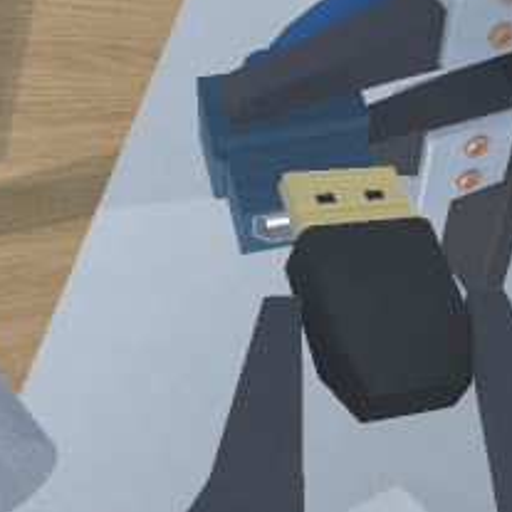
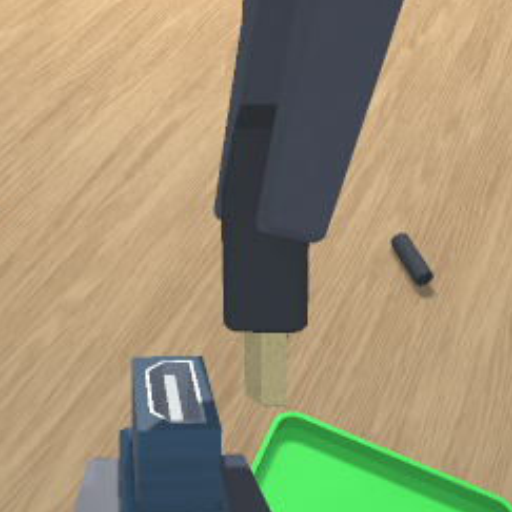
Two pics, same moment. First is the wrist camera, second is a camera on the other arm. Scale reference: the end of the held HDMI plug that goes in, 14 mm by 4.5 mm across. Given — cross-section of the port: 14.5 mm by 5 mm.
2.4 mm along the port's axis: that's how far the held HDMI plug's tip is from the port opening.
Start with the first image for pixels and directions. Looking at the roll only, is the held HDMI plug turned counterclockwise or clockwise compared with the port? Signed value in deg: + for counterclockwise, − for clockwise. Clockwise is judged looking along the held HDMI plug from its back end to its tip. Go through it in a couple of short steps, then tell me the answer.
Across its tip, its midline runs from [278, 183] to [387, 176]
Matched to the port, that would run from [277, 191] to [389, 169]
So it's rolled about 12° clockwise
=> -12
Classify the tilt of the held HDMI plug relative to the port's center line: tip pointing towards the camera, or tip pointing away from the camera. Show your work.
If it were straight, the held HDMI plug would be seen about 52° from end-on
It's seen about 56° from end-on
Its back end leans 56 - 52 = 4° away from the camera, so its tip points towards the camera
=> towards
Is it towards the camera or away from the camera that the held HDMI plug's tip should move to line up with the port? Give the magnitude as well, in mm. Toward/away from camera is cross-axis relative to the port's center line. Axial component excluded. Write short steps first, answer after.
The first image: tip at [334, 180], port at [311, 221]
The second image: tip at [267, 375], port at [173, 390]
Let g be the gap along the axis, d the offset away from the first image's camera, and s the offset to the right in the first image
s ≈ 4.2 mm
In the first image it looks -3.8 mm out along the axis: 0.8 g + 0.59 d - 0.01 s = -3.8
In the second image it looks 10.5 mm across the axis (right is positive): -0.94 d + 0.33 s = 10.5
Solving: g = 2.5 mm, d = -9.7 mm
=> away, 9.7 mm
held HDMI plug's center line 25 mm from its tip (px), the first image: [402, 366]
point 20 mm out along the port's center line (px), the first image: [353, 355]
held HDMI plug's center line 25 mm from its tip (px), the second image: [267, 156]
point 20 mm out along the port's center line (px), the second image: [177, 219]
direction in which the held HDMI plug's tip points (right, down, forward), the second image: [0.03, 0.92, 0.39]
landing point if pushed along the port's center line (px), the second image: [266, 394]
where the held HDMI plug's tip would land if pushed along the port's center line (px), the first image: [329, 165]
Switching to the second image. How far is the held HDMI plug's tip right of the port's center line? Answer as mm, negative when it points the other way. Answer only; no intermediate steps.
+10.6
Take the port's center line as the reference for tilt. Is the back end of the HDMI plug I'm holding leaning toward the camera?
Yes.
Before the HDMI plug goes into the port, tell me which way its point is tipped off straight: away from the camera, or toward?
Away
